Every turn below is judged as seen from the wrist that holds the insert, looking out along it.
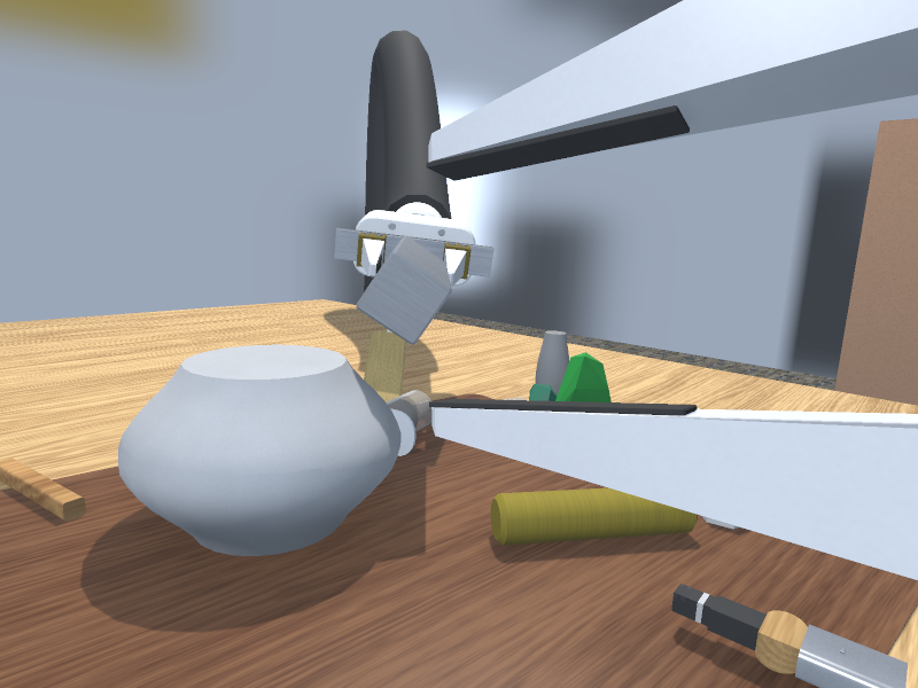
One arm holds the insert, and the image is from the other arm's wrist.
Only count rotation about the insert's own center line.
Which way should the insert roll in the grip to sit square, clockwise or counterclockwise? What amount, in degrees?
clockwise, 28°

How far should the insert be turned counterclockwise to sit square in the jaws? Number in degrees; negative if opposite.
-28
